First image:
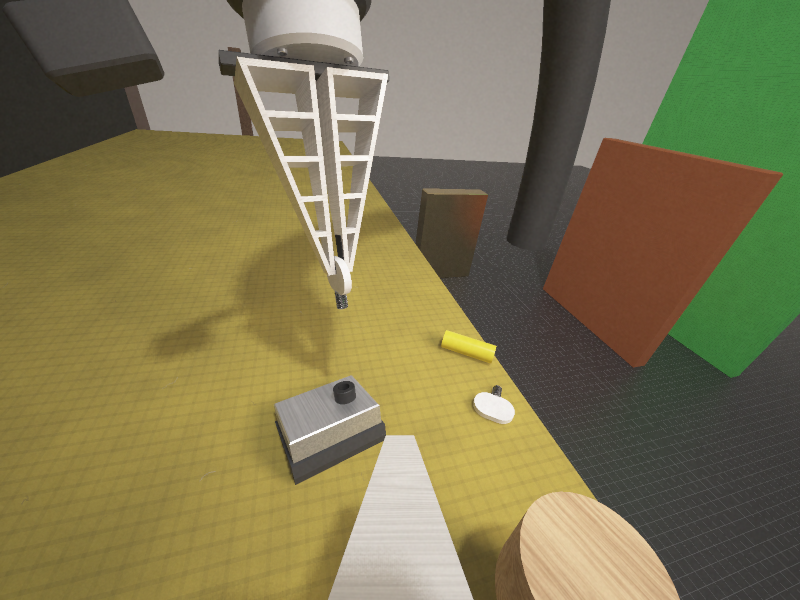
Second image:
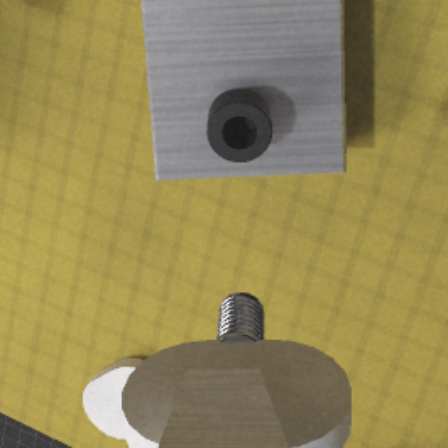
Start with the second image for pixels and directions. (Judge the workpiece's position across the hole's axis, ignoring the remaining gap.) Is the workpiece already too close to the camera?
No
